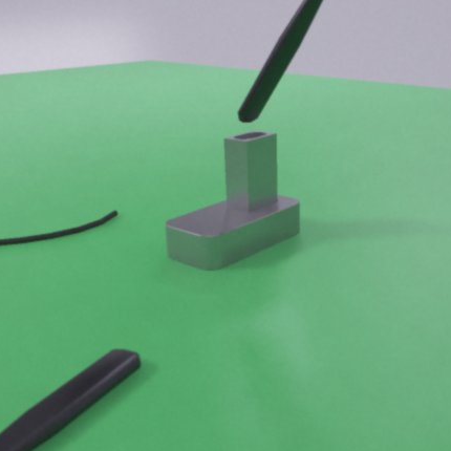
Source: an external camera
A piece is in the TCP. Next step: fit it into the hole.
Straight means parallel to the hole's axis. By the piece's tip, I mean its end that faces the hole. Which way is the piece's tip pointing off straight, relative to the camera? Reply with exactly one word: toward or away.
away
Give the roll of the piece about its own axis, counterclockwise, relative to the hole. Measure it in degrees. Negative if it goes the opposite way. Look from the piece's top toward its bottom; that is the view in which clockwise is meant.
-0.4
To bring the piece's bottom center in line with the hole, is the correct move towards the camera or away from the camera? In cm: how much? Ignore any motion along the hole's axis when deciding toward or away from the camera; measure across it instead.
Unclear from this view: probably between 0.1 cm towards and 1.4 cm away. I'd look again from closer, or from another side.
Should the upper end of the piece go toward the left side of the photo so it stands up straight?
Yes
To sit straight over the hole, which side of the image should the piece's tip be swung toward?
Right
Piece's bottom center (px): [244, 120]
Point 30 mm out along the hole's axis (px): [248, 86]
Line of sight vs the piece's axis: 69.3 degrees
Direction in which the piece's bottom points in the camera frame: [-0.45, 0.72, 0.52]
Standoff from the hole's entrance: 1.1 cm
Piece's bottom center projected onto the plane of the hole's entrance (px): [245, 138]
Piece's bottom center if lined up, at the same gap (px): [249, 118]
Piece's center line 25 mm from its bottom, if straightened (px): [243, 78]
